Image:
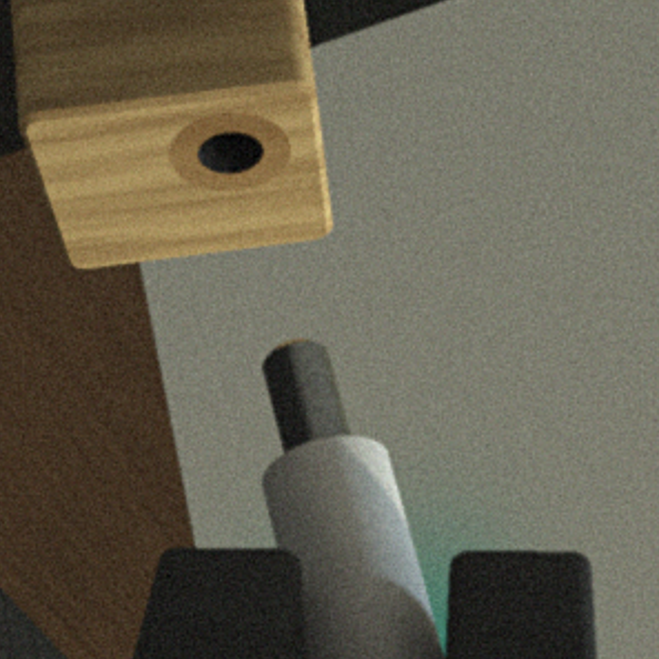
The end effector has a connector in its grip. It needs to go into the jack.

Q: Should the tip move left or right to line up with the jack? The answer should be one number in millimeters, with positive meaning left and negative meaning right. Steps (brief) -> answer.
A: Tip at [293, 352], jack at [230, 152]
Gap along the axis ≈ 24.7 mm
Pushed straight in, it lands at [261, 106]
Its miss has a component of 36.6 px right
Scale that way ≈ 11.65 px/mm
Offset = 36.6 / 11.65 = 3.1 mm
Answer: 3.1
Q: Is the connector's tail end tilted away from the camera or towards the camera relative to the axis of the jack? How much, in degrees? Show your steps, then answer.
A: Tip at [293, 352]
20 mm back along its center line: [352, 572]
If it were straight, that would be at [322, 576]
The difference has a component of 1.0 px away from the camera
At about 5.76 px/mm, that's 1.0 / 5.76 = 0.2 mm
Its tail end leans asin(0.2 / 20) = 1° that way, so its tip points towards the camera
Answer: 1° away
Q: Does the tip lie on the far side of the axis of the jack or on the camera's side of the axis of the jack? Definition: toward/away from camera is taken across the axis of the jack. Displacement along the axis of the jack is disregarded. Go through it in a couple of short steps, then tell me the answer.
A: Tip at [293, 352], jack at [230, 152]
Gap along the axis ≈ 24.7 mm
Pushed straight in, it lands at [261, 106]
Its miss has a component of 42.9 px towards the camera
Scale that way ≈ 7.56 px/mm
Offset = 42.9 / 7.56 = 5.7 mm
Answer: Camera's side
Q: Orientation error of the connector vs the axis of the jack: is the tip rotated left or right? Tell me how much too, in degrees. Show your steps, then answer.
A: Tip at [293, 352]
20 mm back along its center line: [352, 572]
If it were straight, that would be at [322, 576]
The difference has a component of 29.5 px right
At about 13.24 px/mm, that's 29.5 / 13.24 = 2.2 mm
Its tail end leans asin(2.2 / 20) = 6° that way, so its tip points left
Answer: 6° left
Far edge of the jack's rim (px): [233, 173]
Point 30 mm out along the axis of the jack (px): [266, 449]
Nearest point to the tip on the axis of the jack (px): [259, 393]
